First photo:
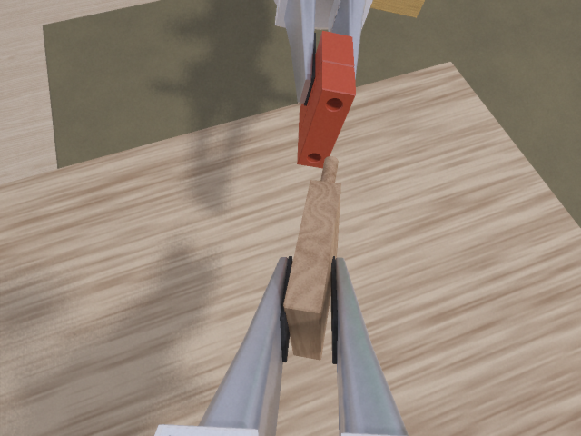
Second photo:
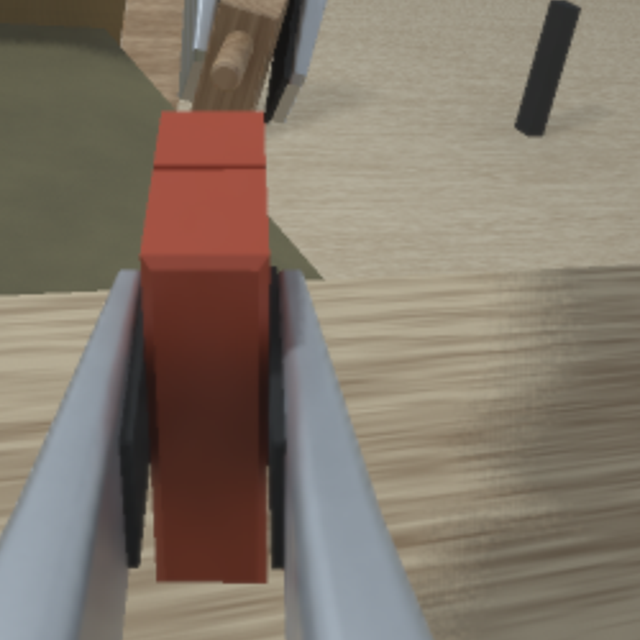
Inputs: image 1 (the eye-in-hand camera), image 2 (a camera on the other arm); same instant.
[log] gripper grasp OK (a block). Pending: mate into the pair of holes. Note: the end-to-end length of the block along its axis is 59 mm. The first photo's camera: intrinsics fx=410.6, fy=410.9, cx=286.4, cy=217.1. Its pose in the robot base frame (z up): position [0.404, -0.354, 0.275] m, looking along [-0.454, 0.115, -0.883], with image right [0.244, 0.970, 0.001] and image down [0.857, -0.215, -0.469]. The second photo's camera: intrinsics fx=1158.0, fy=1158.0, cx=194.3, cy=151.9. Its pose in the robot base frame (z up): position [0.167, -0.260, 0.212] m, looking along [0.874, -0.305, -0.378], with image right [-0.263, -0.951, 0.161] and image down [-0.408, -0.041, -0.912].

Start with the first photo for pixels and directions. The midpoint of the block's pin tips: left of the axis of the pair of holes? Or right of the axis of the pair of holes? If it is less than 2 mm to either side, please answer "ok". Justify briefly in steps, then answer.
Leading end at (330, 188), pair of holes at (323, 133)
Gap along the axis ≈ 27.9 mm
Pushed straight in, it lands at (330, 134)
Its miss has a component of 7.0 px right
Scale that way ≈ 2.4 px/mm
Offset = 7.0 / 2.4 = 2.9 mm
Final answer: right
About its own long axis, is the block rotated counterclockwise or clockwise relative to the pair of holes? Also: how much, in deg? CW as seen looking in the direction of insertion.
15 degrees counterclockwise
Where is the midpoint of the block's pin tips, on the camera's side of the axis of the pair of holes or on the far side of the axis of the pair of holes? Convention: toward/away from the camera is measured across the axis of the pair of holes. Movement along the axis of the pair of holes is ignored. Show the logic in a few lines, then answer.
The first photo: leading end at (330, 188), pair of holes at (323, 133)
The second photo: leading end at (200, 167), pair of holes at (215, 260)
Let g be the gap along the axis, d the offset away from the first photo's camera, and s the offset to the right in the first photo
s ≈ 2.9 mm
In the first photo it looks 20.6 mm out along the axis: 0.72 g + 0.69 d - 0.01 s = 20.6
In the second photo it looks 14.6 mm out along the axis: 0.53 g - 0.83 d + 0.19 s = 14.6
Solving: g = 27.8 mm, d = 0.8 mm
Final answer: far side
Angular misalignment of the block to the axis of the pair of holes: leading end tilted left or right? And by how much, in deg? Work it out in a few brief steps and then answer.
Leading end at (330, 188)
50 mm back along its center line: (309, 311)
If it were straight, that would be at (332, 315)
The difference has a component of 22.9 px left
At about 3.15 px/mm, that's 22.9 / 3.15 = 7.3 mm
Its tail end leans asin(7.3 / 50) = 8° that way, so its leading end points right
Final answer: 8 degrees right
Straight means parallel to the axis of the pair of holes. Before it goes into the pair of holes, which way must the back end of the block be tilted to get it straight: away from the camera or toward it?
The back end must be tilted 2° away from the camera.
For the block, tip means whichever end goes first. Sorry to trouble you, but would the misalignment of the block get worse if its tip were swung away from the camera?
Yes
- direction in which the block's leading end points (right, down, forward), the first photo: [0.20, -0.82, 0.54]
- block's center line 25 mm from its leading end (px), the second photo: (225, 104)
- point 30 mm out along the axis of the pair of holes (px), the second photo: (219, 161)
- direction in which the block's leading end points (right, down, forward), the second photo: [-0.19, 0.44, -0.88]
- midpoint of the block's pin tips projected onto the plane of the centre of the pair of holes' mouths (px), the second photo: (193, 259)
